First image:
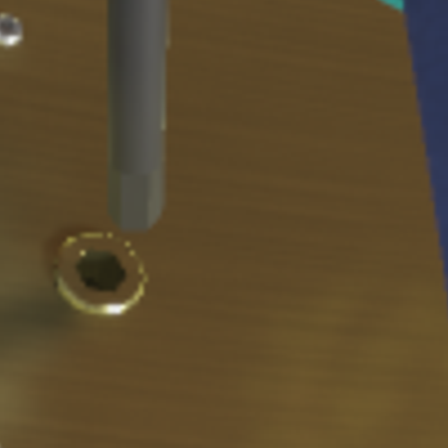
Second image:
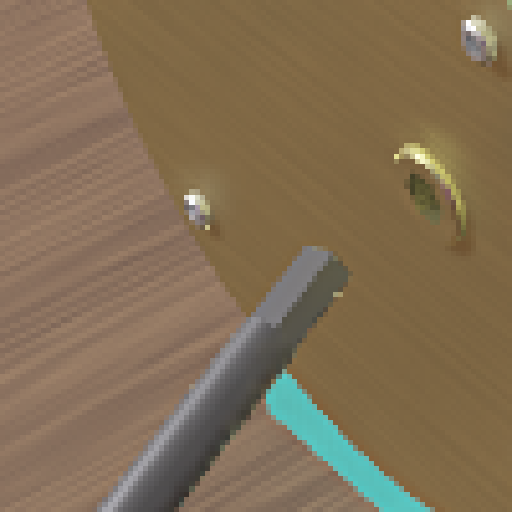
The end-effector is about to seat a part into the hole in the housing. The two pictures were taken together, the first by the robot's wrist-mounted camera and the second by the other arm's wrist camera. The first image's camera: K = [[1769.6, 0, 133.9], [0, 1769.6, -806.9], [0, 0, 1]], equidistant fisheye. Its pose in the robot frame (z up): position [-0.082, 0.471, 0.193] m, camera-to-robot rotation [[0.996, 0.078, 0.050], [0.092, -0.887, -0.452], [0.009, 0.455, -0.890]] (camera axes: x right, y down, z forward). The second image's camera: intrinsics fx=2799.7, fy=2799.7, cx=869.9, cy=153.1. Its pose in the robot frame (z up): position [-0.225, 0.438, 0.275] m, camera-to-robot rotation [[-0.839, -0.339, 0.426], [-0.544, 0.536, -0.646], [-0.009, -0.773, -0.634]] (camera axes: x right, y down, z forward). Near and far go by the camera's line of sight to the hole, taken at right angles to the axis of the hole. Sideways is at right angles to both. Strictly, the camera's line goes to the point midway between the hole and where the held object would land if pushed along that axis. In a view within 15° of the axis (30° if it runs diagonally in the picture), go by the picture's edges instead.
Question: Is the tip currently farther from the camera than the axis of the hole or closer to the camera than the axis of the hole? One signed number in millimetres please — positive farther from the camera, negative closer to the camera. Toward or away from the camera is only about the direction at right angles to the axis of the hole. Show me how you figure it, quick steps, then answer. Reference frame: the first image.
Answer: The first image: tip at (134, 215), hole at (101, 270)
The second image: tip at (328, 262), hole at (424, 198)
Let g be the gap along the axis, d the offset away from the first image's camera, and s the offset to the right in the first image
s ≈ -0.6 mm
In the first image it looks 7.4 mm out along the axis: 0.54 g + 0.84 d = 7.4
In the second image it looks 11.4 mm out along the axis: 0.91 g + 0.39 d + 0.11 s = 11.4
Solving: g = 12.2 mm, d = 1.0 mm
=> 1.0

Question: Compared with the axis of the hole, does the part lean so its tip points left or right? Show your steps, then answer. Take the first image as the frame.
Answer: Tip at (134, 215)
20 mm back along its center line: (136, 91)
If it were straight, that would be at (196, 126)
The difference has a component of 69.7 px left
At about 9.59 px/mm, that's 69.7 / 9.59 = 7.3 mm
Its rear end leans asin(7.3 / 20) = 21° that way, so its tip points right
=> Right

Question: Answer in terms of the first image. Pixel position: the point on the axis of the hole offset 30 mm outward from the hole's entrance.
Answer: (190, 145)

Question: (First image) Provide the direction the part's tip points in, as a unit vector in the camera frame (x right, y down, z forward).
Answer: [-0.01, 0.97, 0.26]

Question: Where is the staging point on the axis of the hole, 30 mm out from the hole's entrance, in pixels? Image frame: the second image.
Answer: (171, 340)

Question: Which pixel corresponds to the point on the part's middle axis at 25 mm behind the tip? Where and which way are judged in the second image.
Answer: (178, 455)

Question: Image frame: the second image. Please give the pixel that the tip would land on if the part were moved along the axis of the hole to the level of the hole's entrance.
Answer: (426, 207)

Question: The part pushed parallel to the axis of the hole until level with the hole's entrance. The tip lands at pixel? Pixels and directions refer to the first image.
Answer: (100, 262)

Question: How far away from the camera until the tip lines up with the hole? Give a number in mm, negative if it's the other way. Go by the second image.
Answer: -0.8

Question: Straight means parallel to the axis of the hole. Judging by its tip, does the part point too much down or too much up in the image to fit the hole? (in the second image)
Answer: up

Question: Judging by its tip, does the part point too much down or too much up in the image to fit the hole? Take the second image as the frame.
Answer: up
